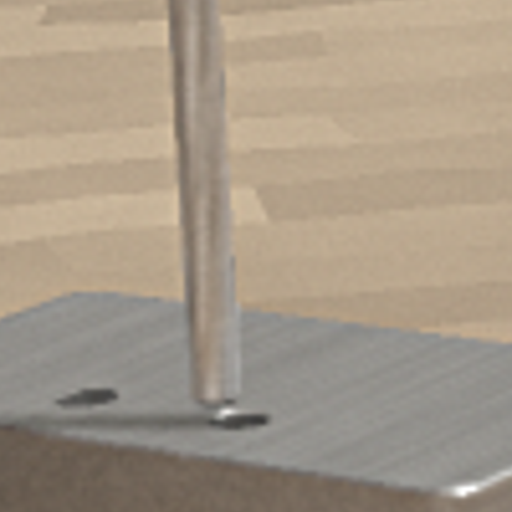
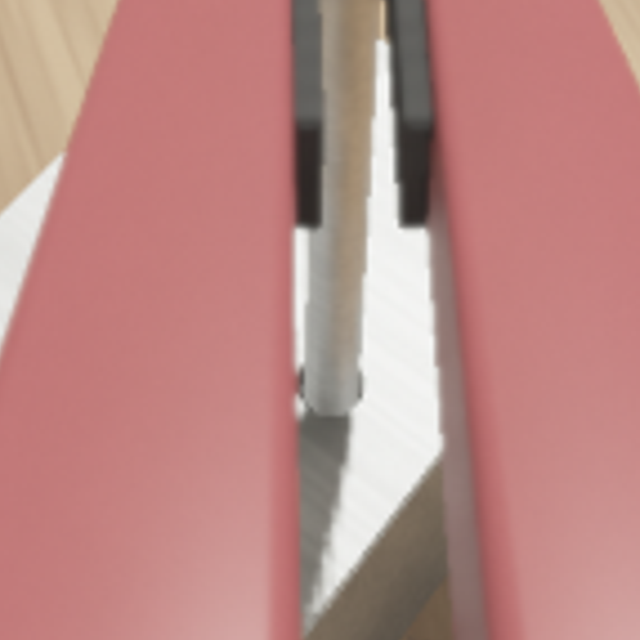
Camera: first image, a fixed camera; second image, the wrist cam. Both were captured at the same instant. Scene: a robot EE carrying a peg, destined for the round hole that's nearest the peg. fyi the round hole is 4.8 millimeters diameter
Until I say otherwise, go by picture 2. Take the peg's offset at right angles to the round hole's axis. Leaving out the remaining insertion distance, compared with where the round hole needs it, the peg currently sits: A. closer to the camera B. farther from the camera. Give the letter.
A
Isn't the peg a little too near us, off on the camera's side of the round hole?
Yes
